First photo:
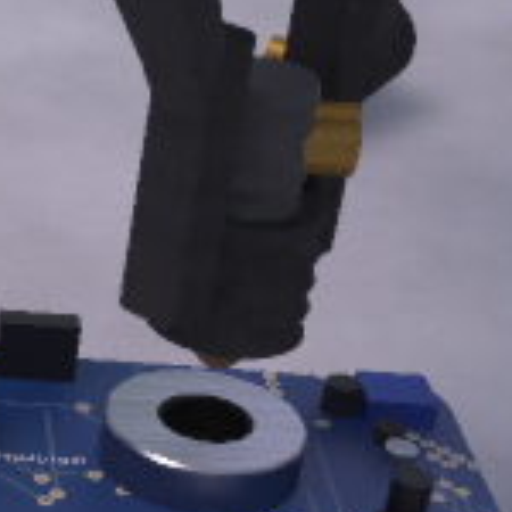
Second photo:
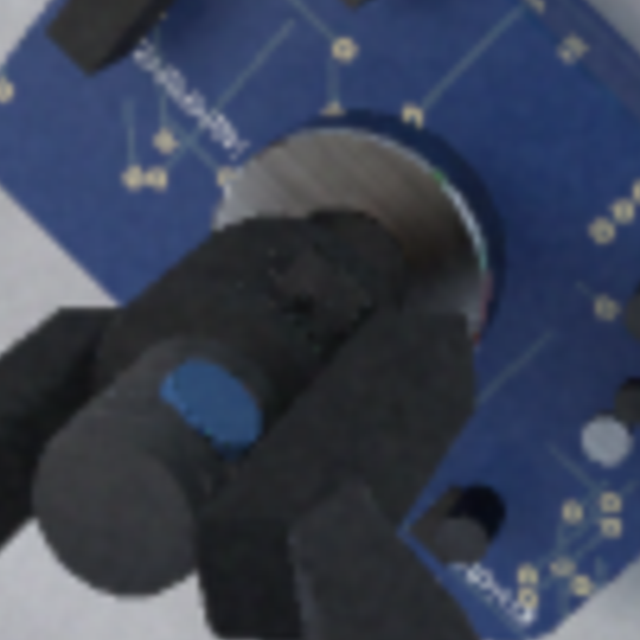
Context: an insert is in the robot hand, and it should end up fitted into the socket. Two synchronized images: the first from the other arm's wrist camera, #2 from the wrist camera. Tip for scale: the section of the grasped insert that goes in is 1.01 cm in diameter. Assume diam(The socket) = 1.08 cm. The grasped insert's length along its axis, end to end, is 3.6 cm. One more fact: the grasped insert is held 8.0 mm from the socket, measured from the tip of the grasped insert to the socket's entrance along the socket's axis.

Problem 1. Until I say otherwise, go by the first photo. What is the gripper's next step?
It's lined up and straight, so guide it straight in.
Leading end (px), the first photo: (216, 360)
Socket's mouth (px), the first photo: (205, 417)
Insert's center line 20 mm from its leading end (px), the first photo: (244, 207)
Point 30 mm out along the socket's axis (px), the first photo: (247, 191)
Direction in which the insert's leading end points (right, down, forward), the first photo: [-0.08, 0.85, 0.51]
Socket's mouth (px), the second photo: (343, 275)
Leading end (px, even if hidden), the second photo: (309, 309)
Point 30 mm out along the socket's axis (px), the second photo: (199, 424)
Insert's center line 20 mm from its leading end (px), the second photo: (210, 412)
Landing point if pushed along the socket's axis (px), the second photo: (343, 275)
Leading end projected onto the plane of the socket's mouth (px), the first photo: (205, 417)
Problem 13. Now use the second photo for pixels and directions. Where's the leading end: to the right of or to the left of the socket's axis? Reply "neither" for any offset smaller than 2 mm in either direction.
neither
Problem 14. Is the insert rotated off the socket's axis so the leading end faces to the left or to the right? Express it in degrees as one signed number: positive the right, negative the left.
0.0
